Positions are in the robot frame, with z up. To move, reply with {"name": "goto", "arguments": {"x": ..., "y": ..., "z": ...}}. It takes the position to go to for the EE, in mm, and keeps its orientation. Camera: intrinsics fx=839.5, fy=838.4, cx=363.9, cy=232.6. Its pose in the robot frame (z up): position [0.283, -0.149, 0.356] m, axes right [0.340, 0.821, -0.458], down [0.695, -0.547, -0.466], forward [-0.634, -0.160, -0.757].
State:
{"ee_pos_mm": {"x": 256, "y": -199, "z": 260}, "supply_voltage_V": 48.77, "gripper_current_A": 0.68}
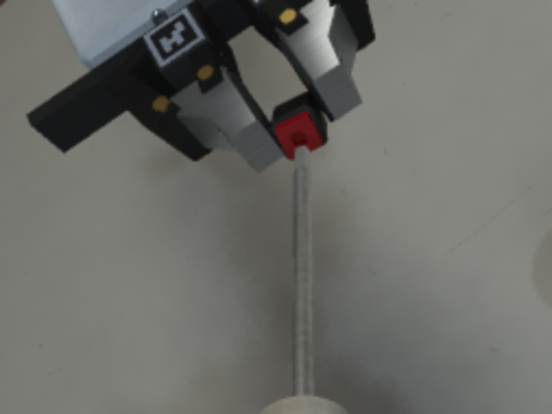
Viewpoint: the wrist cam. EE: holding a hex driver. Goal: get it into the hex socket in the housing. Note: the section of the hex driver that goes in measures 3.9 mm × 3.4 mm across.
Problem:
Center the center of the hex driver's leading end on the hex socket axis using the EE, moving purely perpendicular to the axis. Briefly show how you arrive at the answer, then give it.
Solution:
Now at {"x": 256, "y": -199, "z": 260}
Move by {"x": 0, "y": -2, "z": 0}
x: 256 + 0 = 256
y: -199 - 2 = -201
z: 260 + 0 = 260
=> {"name": "goto", "arguments": {"x": 256, "y": -201, "z": 260}}
